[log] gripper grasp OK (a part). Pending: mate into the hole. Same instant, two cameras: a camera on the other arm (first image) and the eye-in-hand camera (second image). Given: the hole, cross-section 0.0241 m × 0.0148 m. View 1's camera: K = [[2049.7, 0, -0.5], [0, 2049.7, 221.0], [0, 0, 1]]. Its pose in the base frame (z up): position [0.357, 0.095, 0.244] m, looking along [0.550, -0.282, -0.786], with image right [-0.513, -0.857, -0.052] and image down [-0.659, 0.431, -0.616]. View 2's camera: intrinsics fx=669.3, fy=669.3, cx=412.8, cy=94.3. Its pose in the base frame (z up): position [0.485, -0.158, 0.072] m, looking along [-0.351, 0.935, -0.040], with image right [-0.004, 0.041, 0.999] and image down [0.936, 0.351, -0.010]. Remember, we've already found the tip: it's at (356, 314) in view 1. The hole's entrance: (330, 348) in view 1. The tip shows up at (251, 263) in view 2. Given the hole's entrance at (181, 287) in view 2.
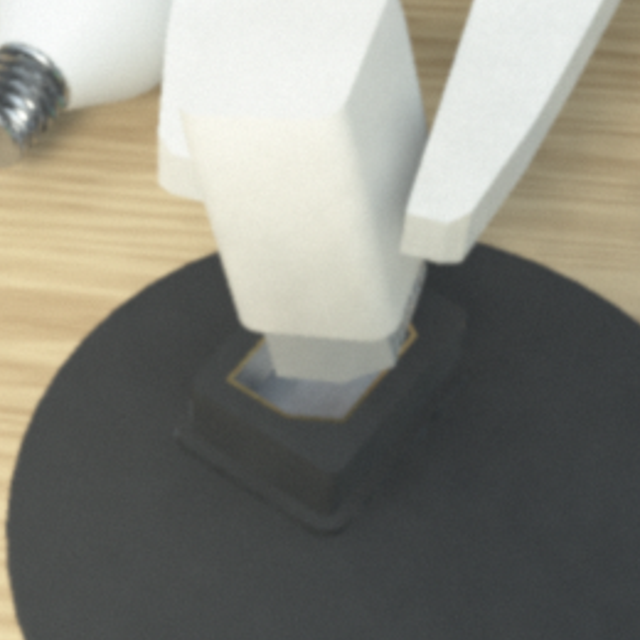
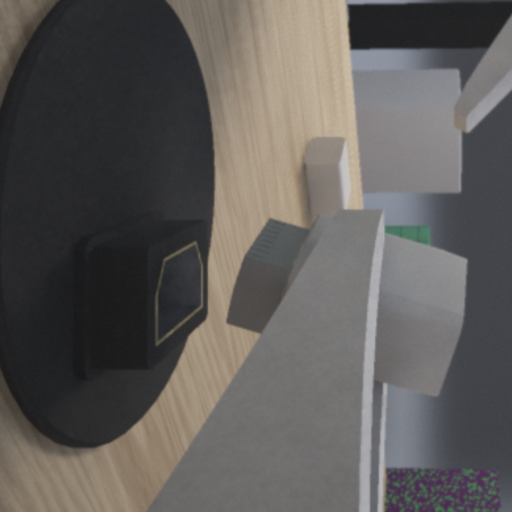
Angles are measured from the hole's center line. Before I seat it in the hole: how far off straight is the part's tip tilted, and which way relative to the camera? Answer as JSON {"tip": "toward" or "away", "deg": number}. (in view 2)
{"tip": "toward", "deg": 5}

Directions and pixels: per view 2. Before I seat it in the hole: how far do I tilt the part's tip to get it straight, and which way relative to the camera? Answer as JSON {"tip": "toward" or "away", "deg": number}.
{"tip": "away", "deg": 5}

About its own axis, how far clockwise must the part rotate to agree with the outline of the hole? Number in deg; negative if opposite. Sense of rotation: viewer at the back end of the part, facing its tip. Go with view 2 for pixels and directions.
19

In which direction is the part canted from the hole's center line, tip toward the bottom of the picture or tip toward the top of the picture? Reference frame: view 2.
up

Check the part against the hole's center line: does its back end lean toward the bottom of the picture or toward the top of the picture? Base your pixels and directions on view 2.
down

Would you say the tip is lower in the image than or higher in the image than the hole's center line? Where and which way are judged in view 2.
higher

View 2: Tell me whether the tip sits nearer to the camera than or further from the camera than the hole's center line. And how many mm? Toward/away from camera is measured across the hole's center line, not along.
further, 1.4 mm

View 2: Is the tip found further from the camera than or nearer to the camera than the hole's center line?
further
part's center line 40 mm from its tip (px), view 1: (295, 74)
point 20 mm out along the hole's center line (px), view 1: (342, 257)
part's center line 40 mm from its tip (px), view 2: (429, 316)
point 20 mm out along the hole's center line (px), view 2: (274, 287)
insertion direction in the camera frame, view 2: [-1.00, 0.01, 0.04]
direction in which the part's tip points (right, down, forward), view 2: [-0.96, -0.28, 0.02]
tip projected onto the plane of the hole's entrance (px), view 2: (185, 263)
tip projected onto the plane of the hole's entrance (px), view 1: (347, 377)

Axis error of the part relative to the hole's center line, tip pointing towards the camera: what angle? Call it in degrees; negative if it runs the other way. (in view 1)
7

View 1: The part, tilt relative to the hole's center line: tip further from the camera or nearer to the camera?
nearer
